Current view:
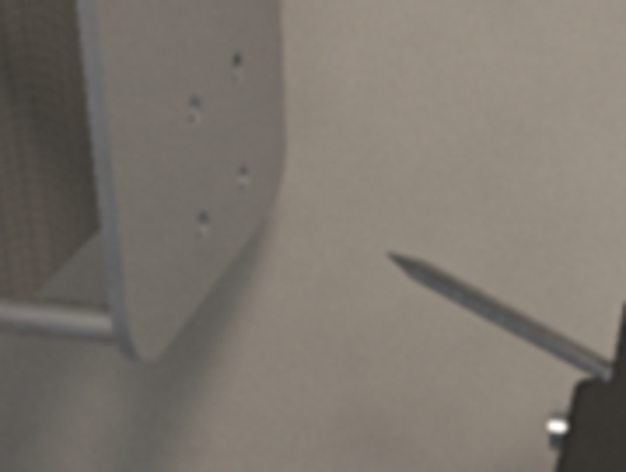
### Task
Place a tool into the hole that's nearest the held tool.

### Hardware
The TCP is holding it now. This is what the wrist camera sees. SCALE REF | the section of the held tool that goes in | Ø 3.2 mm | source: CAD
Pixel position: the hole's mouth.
(202, 225)
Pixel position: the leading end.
(388, 253)
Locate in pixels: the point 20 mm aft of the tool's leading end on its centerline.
(516, 322)
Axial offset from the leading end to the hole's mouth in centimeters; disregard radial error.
2.65 cm
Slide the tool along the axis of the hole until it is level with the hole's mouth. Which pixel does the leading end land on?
(196, 232)
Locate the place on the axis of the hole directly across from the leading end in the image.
(392, 246)
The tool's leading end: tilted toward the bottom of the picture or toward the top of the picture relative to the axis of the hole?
Up
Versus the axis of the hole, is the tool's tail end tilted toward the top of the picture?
No
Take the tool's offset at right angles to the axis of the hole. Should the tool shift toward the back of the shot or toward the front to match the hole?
Toward the back
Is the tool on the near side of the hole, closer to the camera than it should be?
Yes
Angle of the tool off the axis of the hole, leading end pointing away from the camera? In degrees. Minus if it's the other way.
3.1
